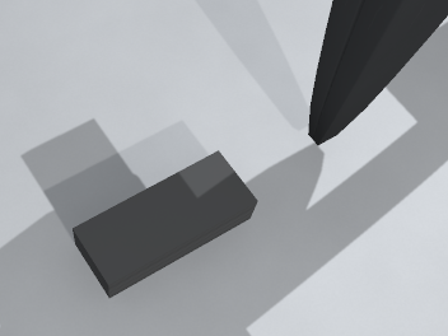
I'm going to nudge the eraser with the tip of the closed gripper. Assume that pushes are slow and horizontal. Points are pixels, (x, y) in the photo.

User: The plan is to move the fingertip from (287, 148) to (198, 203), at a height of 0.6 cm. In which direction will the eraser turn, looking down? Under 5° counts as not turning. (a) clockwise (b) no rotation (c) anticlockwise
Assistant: b
